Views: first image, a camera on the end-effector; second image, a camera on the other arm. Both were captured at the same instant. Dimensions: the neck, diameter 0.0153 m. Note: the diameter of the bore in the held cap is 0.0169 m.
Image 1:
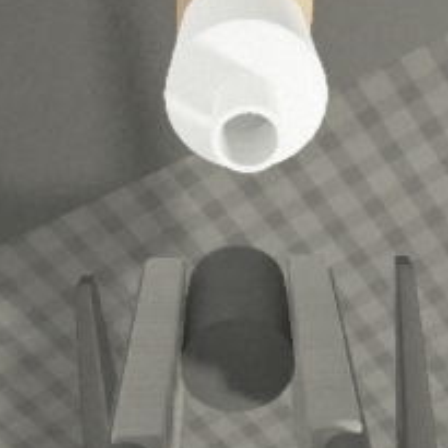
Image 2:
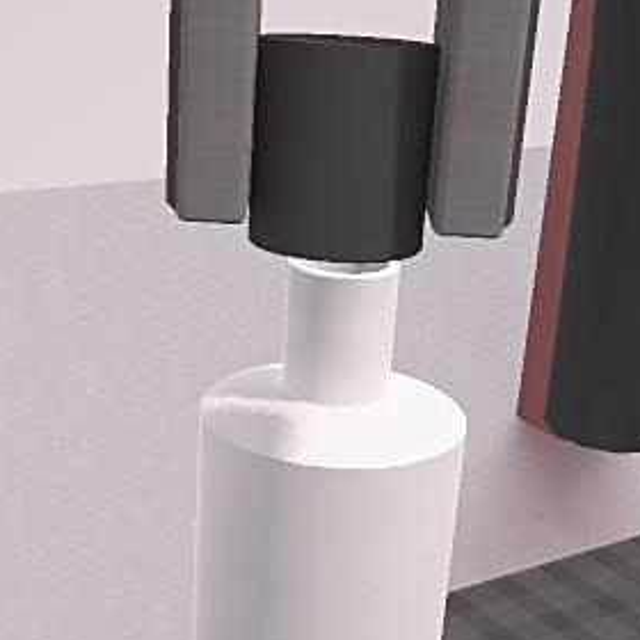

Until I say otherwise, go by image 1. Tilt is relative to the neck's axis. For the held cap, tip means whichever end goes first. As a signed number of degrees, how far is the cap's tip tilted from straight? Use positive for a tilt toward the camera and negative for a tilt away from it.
-3.5°

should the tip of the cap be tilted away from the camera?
no

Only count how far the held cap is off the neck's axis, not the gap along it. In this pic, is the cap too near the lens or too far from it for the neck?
Too far

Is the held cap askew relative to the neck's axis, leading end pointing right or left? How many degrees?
left, 0.2°
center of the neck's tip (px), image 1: (248,139)
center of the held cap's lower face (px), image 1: (237,286)
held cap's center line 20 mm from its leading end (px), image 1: (237,356)
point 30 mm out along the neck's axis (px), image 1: (252,223)
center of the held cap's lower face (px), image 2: (334,244)
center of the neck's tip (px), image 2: (344,260)
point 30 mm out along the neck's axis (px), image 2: (361,34)
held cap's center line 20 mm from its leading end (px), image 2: (347,63)
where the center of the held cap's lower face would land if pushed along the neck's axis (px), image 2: (328,327)
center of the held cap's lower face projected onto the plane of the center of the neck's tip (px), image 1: (236,256)
